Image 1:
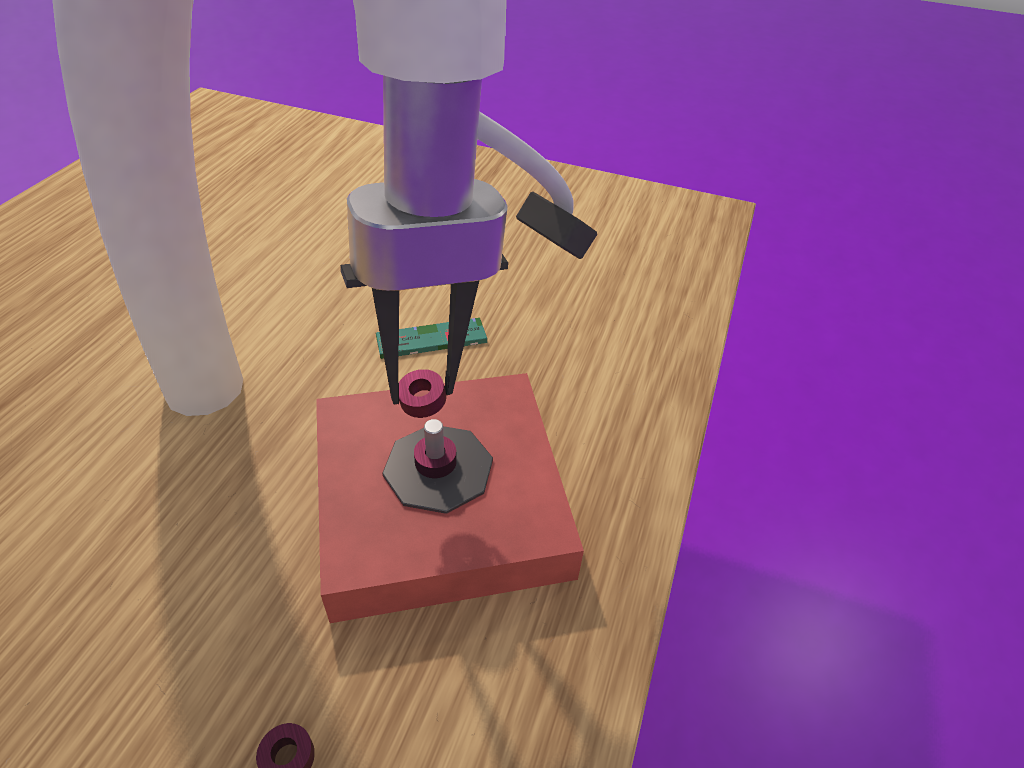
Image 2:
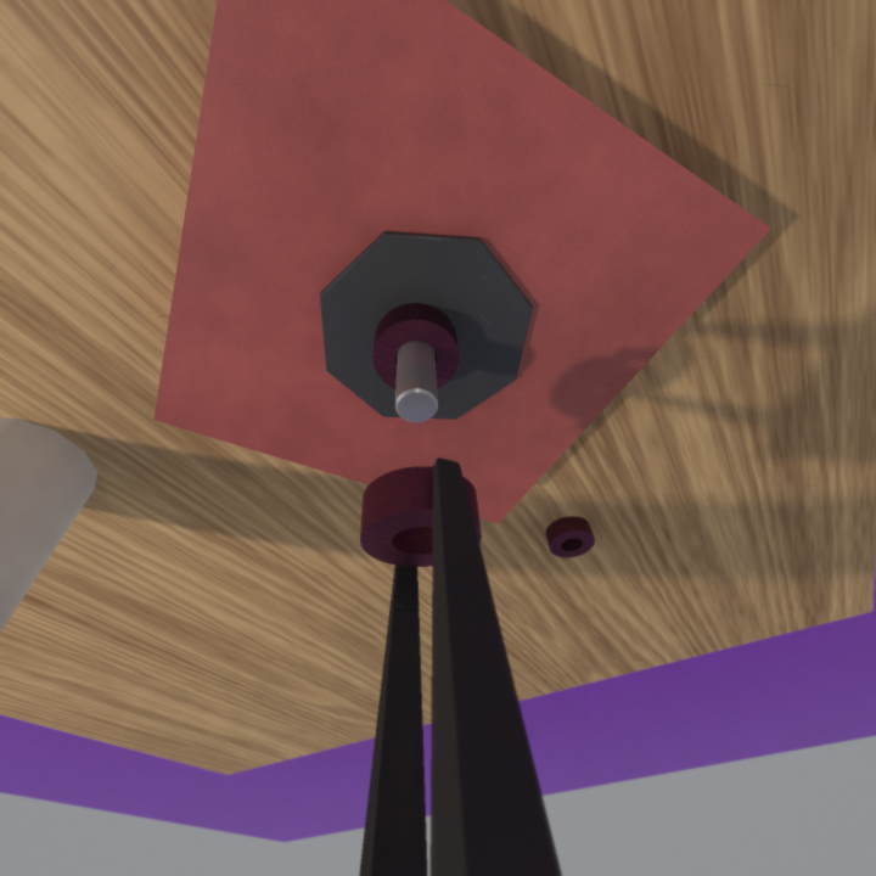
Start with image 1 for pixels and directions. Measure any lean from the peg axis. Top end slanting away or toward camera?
toward
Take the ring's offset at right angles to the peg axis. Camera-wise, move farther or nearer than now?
Farther
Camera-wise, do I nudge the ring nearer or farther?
farther
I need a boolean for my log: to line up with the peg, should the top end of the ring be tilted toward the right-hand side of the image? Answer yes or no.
yes
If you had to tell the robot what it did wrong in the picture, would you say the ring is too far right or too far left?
I'd say it's too far left.
